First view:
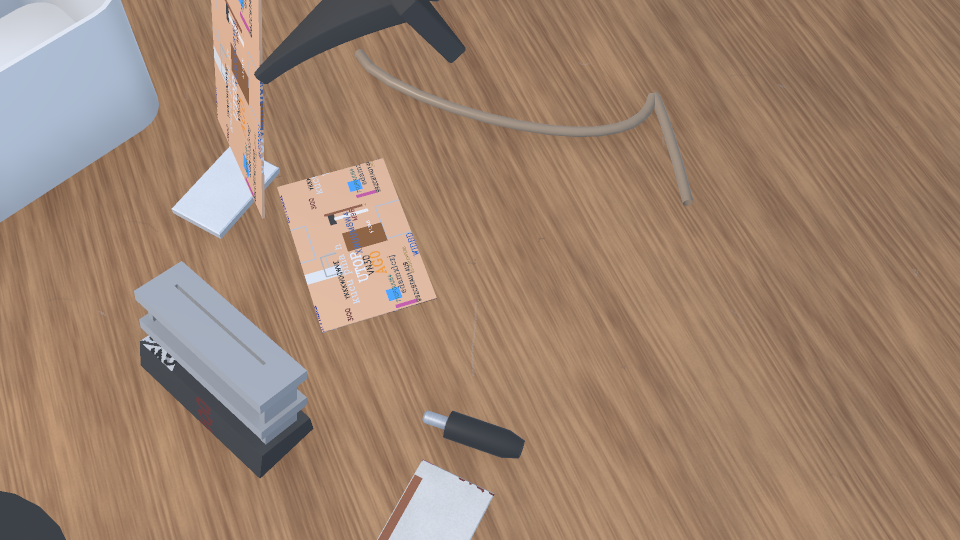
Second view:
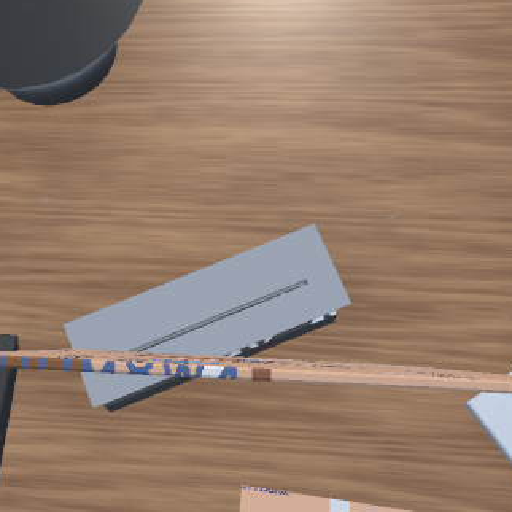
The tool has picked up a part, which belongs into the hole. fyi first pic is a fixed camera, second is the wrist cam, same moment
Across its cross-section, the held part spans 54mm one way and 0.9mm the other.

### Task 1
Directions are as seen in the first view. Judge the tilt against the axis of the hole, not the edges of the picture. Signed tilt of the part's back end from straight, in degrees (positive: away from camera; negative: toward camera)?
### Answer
+3°
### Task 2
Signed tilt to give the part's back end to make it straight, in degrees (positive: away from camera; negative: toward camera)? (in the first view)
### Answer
-3°
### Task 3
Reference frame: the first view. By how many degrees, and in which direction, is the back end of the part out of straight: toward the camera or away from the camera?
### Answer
3°, away from the camera
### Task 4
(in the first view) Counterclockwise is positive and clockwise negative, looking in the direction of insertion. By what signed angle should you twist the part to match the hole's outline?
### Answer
+24°
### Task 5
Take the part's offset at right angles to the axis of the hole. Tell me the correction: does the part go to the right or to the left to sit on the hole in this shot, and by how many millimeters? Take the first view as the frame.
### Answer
To the left, 11.9 millimeters
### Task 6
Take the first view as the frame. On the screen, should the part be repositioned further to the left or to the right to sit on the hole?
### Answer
It should be repositioned further to the left.
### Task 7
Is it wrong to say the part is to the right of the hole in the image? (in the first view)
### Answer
No
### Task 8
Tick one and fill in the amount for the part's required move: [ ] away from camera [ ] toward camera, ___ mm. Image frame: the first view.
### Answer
Toward camera, 3.0 mm
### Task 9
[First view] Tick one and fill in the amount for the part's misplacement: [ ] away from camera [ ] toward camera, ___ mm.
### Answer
Away from camera, 3.0 mm
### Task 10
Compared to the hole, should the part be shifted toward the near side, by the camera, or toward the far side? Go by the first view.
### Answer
Toward the near side, 3.0 mm.
